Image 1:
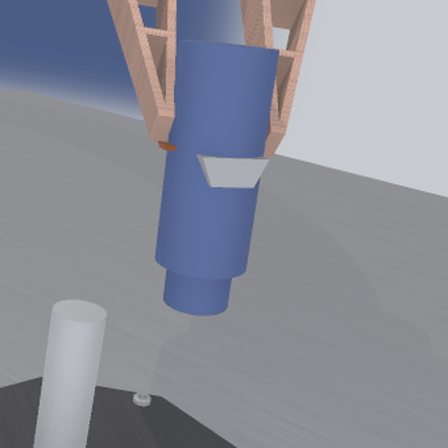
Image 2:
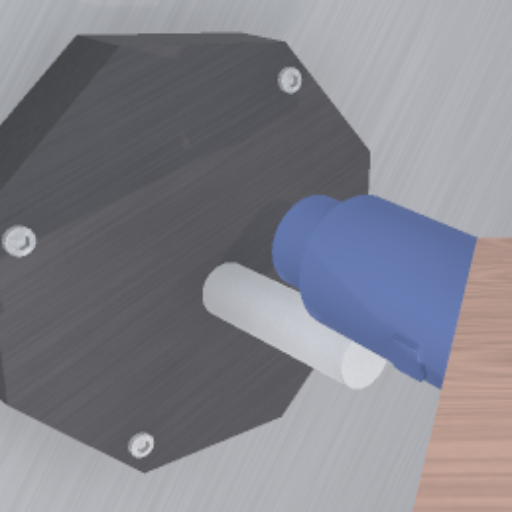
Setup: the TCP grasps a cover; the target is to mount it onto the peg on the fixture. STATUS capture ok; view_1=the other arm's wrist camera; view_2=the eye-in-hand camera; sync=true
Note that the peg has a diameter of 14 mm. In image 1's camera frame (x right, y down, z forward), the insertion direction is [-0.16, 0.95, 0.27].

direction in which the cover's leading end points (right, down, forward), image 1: [-0.10, 0.95, 0.28]
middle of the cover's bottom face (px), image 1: x=195, y=302
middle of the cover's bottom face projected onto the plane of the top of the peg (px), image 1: x=194, y=304
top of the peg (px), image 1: x=79, y=310
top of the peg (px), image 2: x=365, y=358
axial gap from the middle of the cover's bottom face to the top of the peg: 0.7 mm
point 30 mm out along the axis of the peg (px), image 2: x=472, y=411
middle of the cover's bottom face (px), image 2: x=309, y=240
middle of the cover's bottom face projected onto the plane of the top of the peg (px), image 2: x=307, y=239
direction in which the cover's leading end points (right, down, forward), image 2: [-0.75, -0.35, 0.56]
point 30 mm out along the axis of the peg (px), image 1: x=96, y=198
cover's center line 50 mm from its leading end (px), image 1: x=218, y=124

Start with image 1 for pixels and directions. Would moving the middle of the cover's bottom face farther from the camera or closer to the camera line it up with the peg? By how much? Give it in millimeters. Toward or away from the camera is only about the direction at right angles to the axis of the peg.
closer, 18.0 mm

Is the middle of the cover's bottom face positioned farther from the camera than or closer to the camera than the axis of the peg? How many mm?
farther, 18.0 mm

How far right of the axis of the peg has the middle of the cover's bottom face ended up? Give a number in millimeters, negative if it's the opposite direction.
29.9

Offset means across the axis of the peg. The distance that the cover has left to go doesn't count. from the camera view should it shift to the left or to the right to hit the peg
to the left
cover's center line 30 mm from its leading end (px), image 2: x=426, y=296

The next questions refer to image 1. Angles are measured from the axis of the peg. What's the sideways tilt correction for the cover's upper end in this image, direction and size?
Right, 3.4°

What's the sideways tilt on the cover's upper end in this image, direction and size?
Left, 3.4°

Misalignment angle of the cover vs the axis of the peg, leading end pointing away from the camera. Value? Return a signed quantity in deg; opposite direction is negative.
0.8

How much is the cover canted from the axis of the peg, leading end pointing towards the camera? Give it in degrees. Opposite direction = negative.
-0.8
